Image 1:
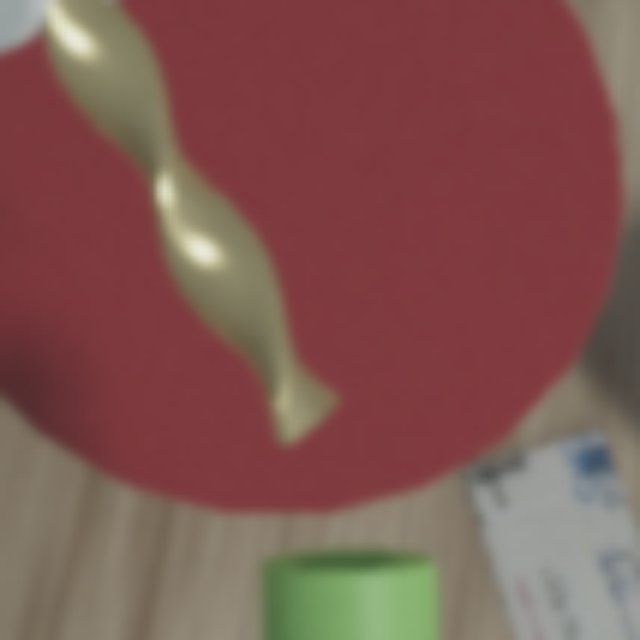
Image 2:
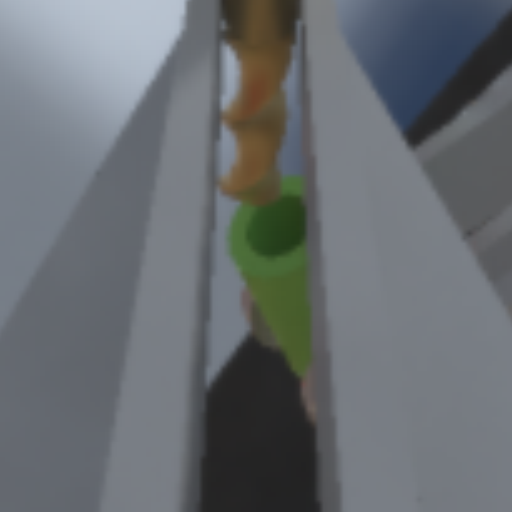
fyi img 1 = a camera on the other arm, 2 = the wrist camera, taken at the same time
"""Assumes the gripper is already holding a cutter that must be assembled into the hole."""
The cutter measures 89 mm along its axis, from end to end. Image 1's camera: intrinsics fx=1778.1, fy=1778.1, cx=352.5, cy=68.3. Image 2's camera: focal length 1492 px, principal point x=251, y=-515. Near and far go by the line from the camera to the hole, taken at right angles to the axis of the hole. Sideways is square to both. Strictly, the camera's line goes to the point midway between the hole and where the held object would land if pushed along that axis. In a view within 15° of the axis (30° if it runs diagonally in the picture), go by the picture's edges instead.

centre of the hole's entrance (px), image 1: x=347, y=560
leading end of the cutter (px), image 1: x=308, y=422
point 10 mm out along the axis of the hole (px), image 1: x=345, y=446
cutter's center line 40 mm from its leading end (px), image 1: x=91, y=41
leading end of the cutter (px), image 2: x=248, y=189
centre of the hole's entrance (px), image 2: x=279, y=225
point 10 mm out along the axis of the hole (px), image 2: x=253, y=176
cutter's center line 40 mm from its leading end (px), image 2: x=257, y=50
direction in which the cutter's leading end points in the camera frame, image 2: [-0.03, 0.72, 0.69]
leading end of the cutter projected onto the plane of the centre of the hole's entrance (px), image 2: x=280, y=248
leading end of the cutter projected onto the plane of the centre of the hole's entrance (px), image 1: x=310, y=558

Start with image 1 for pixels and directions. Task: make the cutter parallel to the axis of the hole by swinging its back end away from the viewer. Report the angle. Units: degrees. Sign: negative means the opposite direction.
9

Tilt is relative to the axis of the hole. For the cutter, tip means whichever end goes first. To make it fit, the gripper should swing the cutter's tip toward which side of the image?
Left

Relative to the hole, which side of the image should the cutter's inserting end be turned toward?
Left
